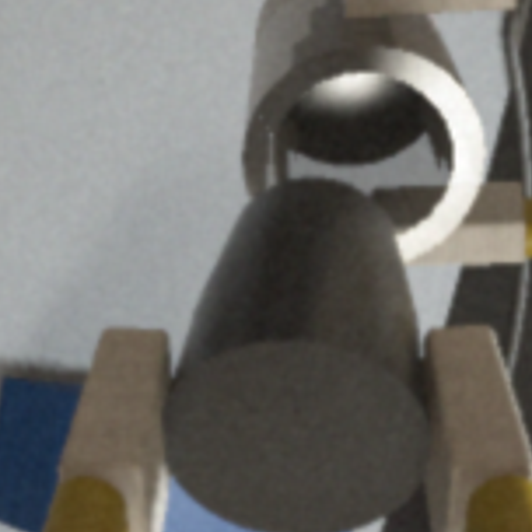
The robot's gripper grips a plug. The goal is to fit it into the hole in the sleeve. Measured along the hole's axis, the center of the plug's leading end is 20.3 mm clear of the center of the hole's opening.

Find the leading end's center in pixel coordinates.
(314,249)
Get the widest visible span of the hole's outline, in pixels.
185 px
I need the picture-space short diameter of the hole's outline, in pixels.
169 px
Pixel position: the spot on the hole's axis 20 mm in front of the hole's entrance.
(371,217)
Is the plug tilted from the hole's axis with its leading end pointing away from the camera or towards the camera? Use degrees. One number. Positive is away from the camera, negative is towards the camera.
-5
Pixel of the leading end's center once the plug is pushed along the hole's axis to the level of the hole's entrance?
(312,190)
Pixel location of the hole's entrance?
(363,161)
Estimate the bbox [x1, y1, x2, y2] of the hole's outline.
[271, 73, 455, 244]
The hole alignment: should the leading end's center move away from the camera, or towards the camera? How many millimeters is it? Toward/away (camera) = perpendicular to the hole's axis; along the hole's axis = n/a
Towards, 4.1 mm
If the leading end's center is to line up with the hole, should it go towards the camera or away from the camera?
Towards
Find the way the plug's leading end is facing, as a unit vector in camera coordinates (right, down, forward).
[0.10, -0.37, 0.92]
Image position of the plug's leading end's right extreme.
(397,245)
